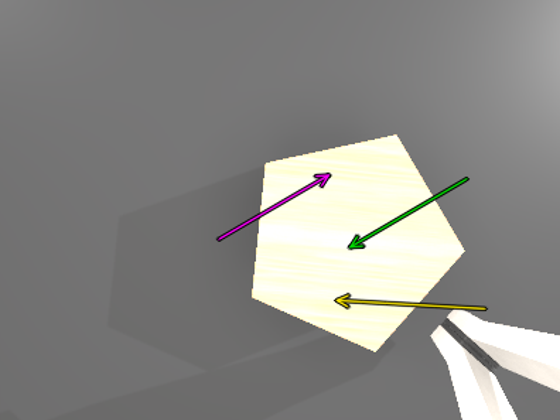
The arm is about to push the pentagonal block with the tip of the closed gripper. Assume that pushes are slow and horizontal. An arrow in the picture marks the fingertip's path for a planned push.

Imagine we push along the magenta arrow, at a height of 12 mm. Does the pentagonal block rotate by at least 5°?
Yes.
